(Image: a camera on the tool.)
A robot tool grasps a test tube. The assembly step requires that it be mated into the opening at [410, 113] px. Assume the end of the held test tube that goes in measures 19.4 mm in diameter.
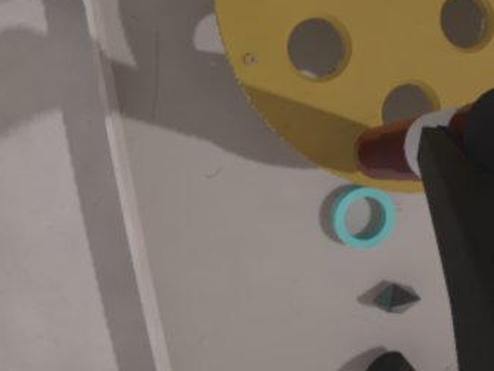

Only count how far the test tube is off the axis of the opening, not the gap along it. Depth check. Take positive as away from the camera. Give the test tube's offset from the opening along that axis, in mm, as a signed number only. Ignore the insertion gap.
-10.6
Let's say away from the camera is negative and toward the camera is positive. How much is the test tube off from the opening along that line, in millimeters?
+10.6 mm
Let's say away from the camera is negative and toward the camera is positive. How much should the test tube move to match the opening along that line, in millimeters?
-10.6 mm
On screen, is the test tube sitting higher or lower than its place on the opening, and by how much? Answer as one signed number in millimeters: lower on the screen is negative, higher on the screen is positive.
-18.0 mm
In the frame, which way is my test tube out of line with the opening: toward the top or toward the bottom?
bottom
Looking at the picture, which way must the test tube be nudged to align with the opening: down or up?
Up
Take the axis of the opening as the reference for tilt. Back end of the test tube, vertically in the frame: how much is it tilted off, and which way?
9°, up
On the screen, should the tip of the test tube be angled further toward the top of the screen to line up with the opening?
Yes
